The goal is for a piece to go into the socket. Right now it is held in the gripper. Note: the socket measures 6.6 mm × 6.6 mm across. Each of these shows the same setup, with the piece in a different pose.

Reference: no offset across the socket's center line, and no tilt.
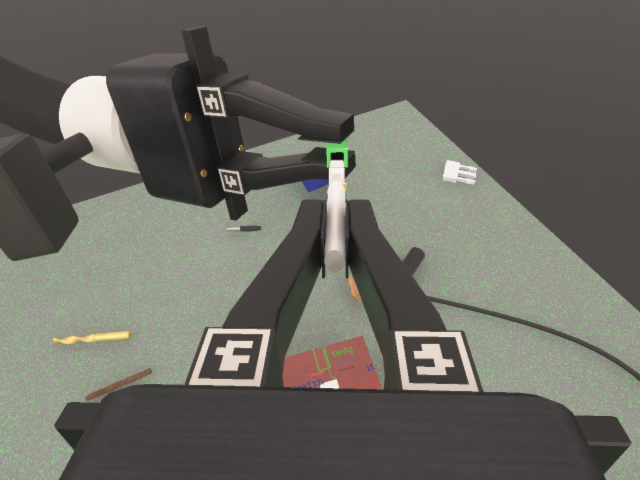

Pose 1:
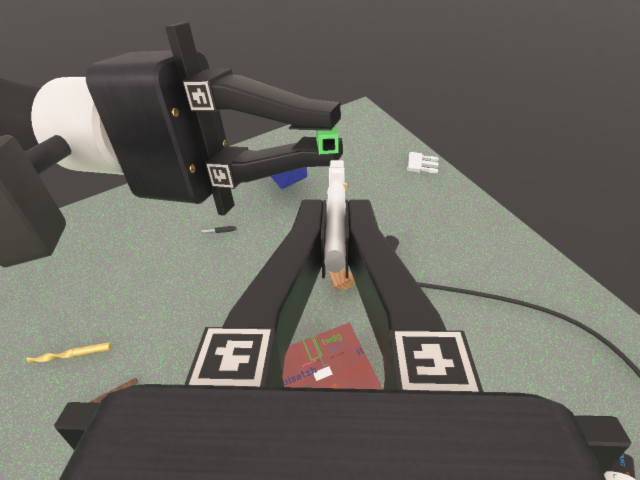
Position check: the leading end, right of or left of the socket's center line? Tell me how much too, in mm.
Right, 1 mm

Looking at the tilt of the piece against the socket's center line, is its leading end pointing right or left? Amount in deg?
Right, 7°

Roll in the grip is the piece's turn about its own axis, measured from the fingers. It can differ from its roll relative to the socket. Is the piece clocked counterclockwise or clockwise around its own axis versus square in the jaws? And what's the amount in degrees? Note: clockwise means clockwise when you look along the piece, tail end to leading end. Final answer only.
0°

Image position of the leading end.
[337, 166]

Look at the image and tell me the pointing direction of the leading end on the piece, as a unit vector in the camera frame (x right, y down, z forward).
[0.05, -0.60, 0.80]

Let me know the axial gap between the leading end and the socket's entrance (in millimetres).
21 mm

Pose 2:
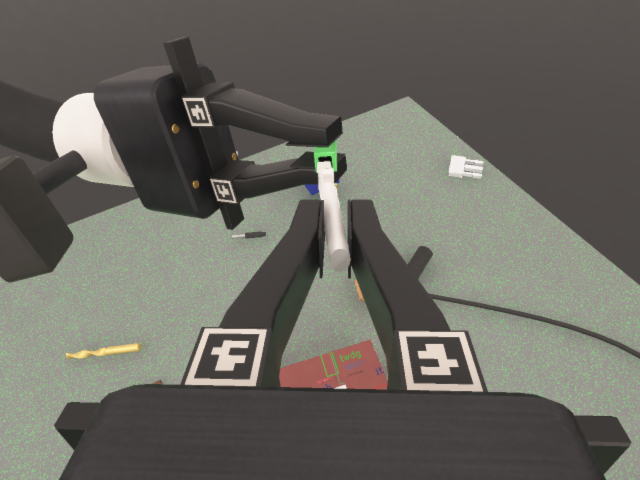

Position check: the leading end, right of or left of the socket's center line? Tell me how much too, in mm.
0 mm

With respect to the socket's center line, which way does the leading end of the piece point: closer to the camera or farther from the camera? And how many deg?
Farther, 1°

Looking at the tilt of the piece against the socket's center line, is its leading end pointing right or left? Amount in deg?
Left, 6°

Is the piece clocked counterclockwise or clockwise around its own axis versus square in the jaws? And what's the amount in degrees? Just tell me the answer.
0°

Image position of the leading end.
[323, 167]

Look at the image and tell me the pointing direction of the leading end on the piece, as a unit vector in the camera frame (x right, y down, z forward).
[-0.06, -0.58, 0.81]

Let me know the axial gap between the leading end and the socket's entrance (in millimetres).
3 mm

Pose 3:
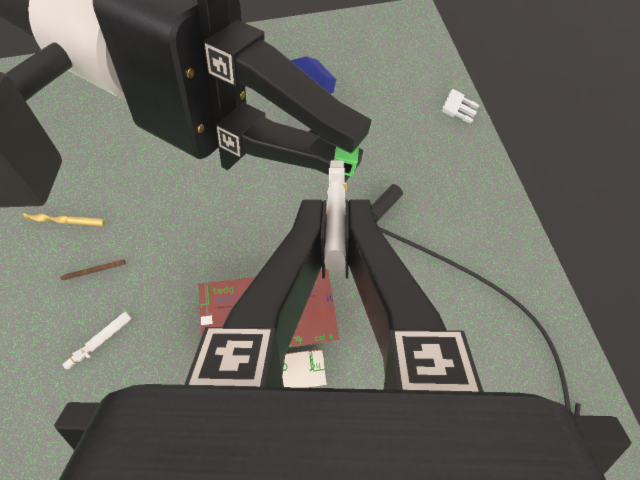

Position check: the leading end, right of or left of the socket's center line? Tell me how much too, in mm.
Left, 4 mm

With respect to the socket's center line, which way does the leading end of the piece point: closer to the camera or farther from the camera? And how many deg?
Farther, 20°

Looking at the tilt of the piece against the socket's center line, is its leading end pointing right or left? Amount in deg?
Left, 3°

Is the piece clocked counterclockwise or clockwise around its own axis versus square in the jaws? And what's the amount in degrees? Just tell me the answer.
0°

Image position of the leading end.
[337, 166]

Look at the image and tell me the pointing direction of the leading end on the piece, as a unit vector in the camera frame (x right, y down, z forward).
[0.05, -0.60, 0.80]

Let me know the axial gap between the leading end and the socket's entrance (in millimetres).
1 mm

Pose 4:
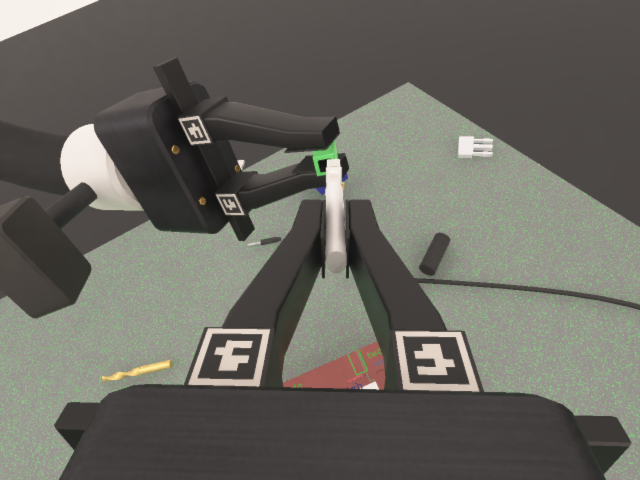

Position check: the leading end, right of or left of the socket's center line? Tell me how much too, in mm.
Right, 4 mm

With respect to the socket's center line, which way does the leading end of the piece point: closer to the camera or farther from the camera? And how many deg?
0°

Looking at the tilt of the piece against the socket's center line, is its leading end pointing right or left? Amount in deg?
0°

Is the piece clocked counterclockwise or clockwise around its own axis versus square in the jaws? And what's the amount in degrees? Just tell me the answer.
0°

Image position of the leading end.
[333, 164]

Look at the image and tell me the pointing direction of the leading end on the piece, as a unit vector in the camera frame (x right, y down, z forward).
[0.02, -0.61, 0.79]

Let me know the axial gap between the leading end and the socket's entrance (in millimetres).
1 mm

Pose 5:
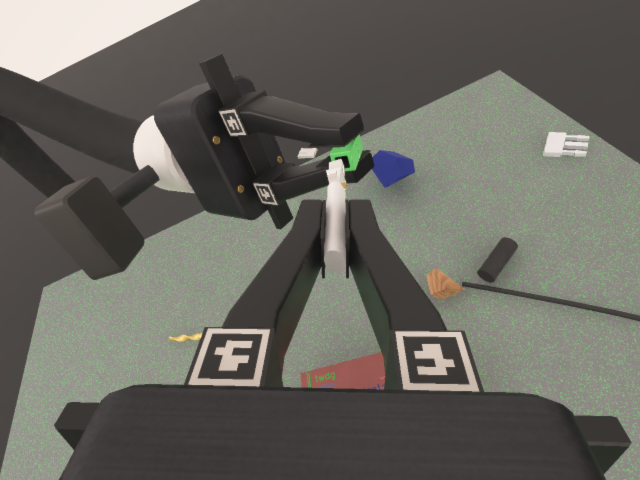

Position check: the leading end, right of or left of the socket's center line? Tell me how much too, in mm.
Left, 2 mm

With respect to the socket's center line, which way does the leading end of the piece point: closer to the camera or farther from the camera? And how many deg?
Farther, 7°

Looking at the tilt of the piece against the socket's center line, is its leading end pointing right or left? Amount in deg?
Left, 10°

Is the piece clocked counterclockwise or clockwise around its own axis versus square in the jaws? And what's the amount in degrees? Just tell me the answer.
Counterclockwise, 16°

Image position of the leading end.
[337, 166]

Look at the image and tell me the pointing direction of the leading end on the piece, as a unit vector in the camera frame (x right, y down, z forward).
[0.05, -0.60, 0.80]

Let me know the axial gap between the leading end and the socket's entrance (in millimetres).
3 mm

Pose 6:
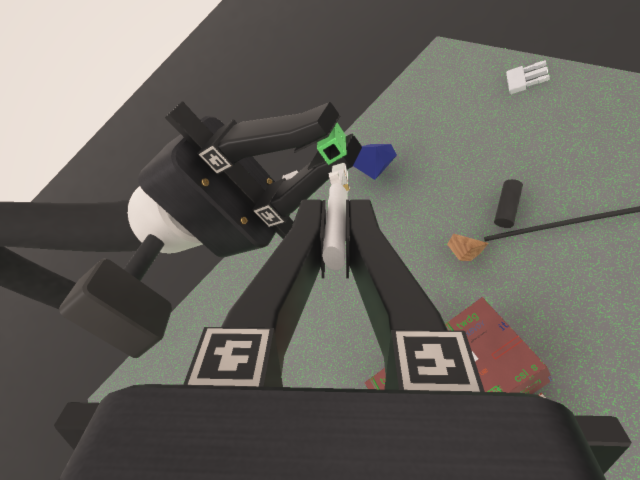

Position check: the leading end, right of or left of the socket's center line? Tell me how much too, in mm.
Right, 4 mm

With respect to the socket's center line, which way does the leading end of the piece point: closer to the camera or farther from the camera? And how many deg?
Farther, 4°

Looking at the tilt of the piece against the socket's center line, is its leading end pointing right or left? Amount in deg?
Right, 3°

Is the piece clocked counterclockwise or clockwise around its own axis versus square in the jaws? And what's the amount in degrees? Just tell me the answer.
Counterclockwise, 17°

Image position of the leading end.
[340, 169]

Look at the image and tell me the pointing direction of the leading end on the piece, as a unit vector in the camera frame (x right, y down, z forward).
[0.08, -0.56, 0.83]

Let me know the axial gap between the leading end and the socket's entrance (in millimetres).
6 mm

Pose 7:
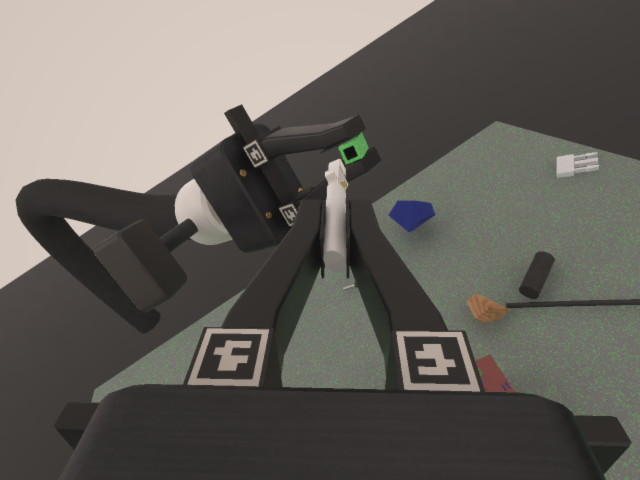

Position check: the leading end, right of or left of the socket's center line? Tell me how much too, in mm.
Left, 1 mm

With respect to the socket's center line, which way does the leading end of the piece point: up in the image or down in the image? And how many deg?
Up, 10°

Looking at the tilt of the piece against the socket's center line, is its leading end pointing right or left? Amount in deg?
Left, 11°

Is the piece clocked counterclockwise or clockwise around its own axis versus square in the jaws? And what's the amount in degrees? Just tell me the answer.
Counterclockwise, 25°

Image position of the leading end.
[337, 166]

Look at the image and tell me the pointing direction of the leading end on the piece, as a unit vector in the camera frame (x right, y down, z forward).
[0.05, -0.60, 0.80]

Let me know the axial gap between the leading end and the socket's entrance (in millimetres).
31 mm
